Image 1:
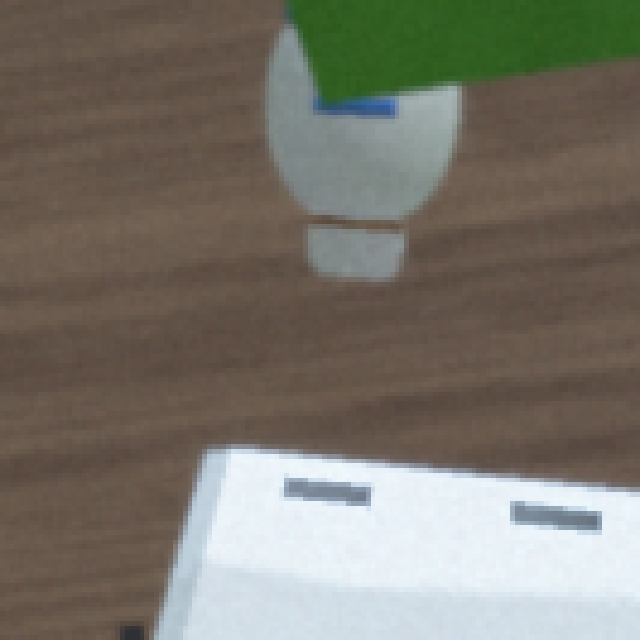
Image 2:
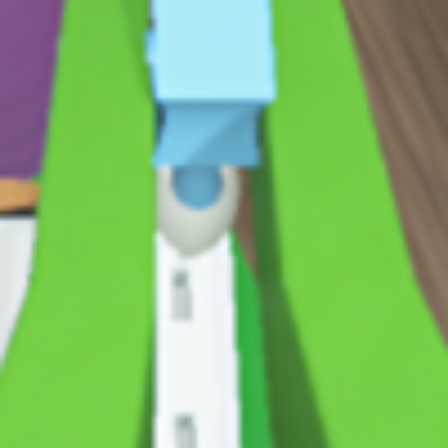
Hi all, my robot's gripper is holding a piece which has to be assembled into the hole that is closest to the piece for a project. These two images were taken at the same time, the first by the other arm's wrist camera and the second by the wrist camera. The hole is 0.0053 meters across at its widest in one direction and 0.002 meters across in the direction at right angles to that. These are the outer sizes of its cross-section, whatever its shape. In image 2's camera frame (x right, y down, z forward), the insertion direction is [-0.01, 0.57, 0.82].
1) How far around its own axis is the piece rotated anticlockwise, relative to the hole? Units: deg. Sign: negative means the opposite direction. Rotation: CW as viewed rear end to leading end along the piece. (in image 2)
0

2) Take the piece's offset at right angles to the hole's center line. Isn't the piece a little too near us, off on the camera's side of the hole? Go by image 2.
Yes
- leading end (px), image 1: [355, 270]
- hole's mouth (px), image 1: [326, 491]
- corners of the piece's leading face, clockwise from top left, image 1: [322, 260], [391, 266], [388, 280], [318, 274]
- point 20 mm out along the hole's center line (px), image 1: [335, 211]
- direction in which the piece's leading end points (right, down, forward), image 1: [0.04, 0.82, 0.57]
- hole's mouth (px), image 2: [180, 293]
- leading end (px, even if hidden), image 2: [186, 237]
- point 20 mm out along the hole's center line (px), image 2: [191, 207]
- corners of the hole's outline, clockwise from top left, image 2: [169, 266], [190, 266], [192, 322], [170, 322]
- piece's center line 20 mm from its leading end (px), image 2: [199, 135]
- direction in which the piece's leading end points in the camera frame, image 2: [-0.01, 0.57, 0.82]
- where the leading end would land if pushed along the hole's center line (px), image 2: [178, 306]
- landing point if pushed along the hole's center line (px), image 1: [346, 497]

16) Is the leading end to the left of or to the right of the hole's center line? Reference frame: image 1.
right

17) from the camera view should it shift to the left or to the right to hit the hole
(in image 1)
to the left
